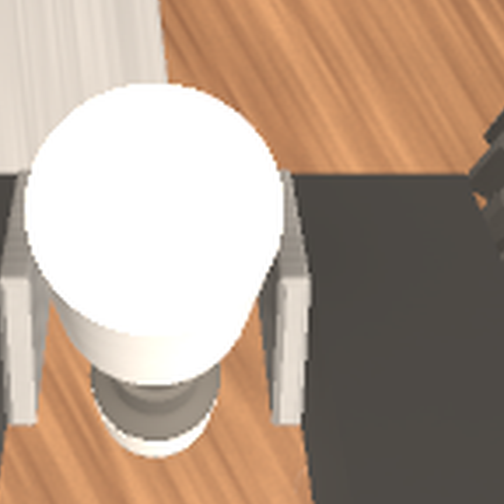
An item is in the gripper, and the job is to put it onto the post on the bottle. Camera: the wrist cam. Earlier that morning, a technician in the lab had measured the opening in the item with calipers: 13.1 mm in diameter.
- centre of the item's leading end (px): (153, 288)
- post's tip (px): (155, 352)
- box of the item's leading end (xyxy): [56, 194, 250, 385]
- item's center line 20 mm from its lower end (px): (154, 241)
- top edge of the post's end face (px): (155, 304)
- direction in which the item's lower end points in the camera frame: [0.00, 0.18, 0.98]

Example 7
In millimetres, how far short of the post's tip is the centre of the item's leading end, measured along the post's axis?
Can't tell exactly when looking along the axis: about 34 to 52 mm. A side view would settle it.
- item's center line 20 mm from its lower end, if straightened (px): (153, 241)
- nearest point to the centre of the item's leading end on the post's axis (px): (156, 287)
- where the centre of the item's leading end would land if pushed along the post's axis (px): (153, 352)

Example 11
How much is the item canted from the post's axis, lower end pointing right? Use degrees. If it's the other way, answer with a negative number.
-0.1

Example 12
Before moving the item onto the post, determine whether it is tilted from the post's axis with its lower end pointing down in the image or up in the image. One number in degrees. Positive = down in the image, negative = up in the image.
-0.2
